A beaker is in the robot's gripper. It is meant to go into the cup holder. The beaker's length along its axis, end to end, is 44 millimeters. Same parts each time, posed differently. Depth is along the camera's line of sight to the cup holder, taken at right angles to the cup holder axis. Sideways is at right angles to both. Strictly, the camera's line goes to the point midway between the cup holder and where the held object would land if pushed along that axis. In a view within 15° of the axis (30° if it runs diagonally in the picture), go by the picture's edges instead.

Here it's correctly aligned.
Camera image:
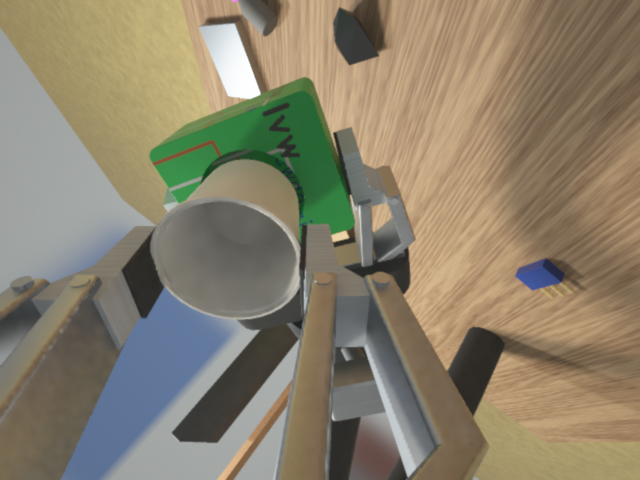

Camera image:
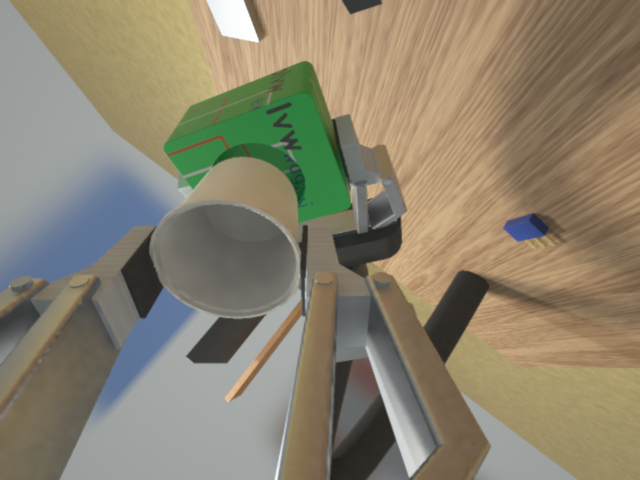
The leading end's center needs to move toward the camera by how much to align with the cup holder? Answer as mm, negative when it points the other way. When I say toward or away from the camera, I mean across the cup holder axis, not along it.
-6.5
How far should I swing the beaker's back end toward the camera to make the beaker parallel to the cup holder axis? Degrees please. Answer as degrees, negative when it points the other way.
-9
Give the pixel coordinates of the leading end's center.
[249, 203]
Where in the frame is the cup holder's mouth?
[258, 186]
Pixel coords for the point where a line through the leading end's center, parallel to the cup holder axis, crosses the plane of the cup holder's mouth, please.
[255, 174]

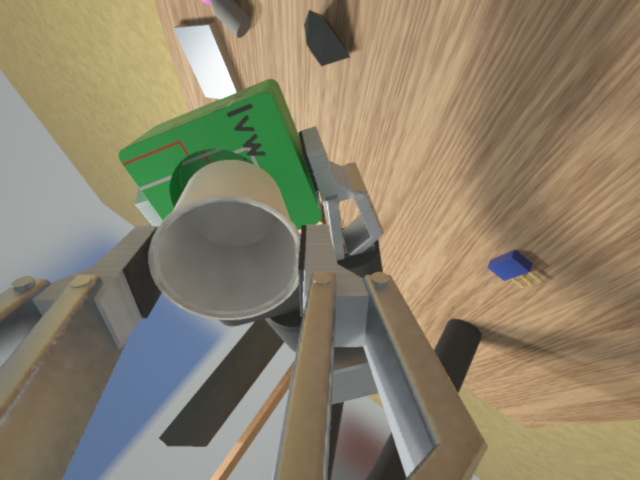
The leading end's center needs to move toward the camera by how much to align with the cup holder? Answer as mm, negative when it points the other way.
-5.2
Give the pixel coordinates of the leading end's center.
[234, 206]
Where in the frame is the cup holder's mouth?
[221, 198]
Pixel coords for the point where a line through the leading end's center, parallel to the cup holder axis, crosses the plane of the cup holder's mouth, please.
[238, 194]

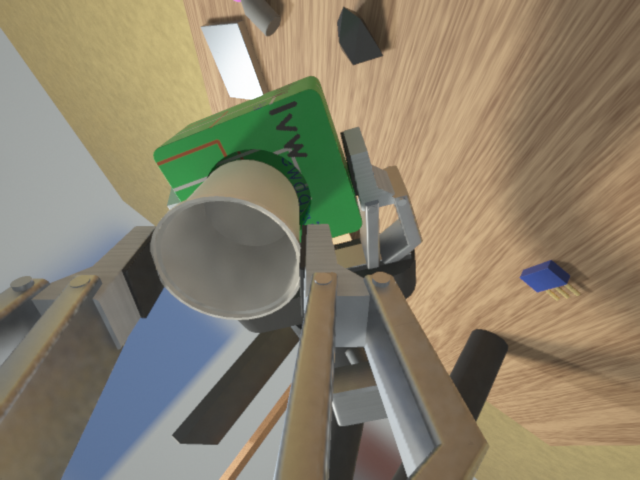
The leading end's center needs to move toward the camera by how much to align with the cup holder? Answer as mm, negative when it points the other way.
2.5
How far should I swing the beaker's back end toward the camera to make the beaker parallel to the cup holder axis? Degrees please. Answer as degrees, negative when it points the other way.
0
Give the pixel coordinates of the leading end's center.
[250, 206]
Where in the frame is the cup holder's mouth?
[258, 201]
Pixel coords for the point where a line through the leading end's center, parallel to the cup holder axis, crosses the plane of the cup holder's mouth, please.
[251, 204]

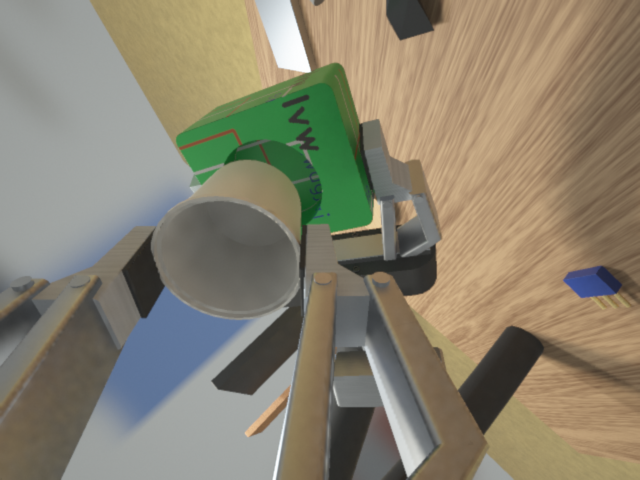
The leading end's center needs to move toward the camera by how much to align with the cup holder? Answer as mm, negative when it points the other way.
5.7
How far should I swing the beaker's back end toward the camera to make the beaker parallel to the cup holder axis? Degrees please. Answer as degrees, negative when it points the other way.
-9
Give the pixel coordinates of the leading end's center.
[252, 206]
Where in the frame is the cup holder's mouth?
[271, 189]
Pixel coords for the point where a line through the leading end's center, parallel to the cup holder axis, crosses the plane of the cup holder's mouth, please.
[260, 194]

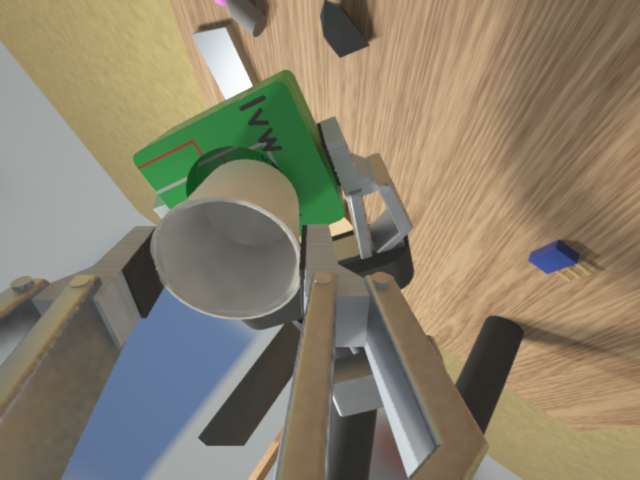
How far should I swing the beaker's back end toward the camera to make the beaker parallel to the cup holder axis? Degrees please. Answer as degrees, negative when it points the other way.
0
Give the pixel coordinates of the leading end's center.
[250, 206]
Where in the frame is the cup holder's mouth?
[239, 198]
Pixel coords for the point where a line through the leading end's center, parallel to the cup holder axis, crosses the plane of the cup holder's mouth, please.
[252, 201]

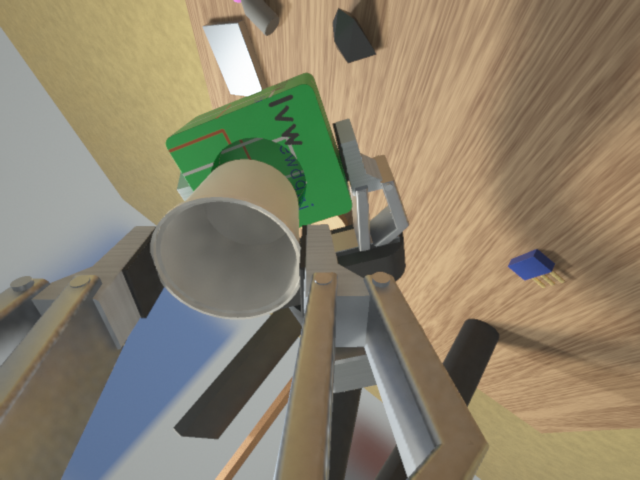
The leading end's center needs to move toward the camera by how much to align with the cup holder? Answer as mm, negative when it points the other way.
0.4
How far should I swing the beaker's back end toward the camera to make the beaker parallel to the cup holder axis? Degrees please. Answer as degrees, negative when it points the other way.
0
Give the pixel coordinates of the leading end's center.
[250, 206]
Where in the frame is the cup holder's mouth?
[258, 185]
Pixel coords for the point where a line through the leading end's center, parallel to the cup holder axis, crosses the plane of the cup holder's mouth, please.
[257, 185]
